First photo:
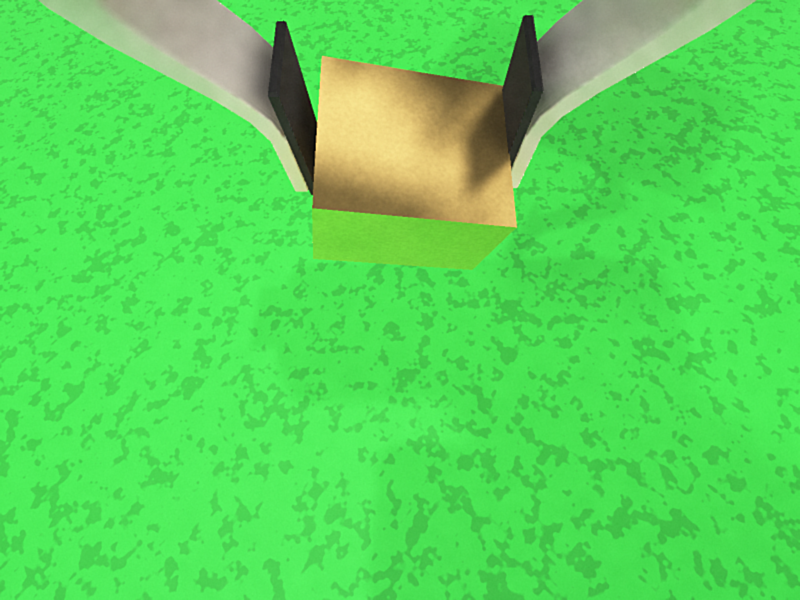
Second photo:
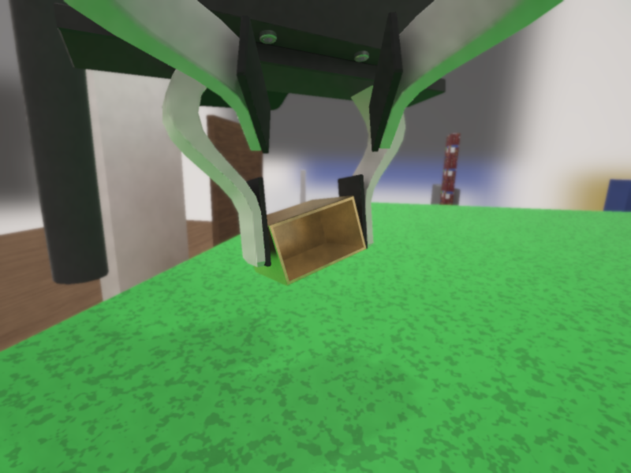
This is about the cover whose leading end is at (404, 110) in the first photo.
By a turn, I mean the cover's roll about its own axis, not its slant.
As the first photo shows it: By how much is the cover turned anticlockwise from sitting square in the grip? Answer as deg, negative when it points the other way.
-12.5

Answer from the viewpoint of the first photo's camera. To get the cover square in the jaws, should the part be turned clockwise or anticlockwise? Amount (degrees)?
anticlockwise, 12.5°

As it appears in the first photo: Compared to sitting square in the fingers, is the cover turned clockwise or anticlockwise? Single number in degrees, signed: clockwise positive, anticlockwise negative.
12.5
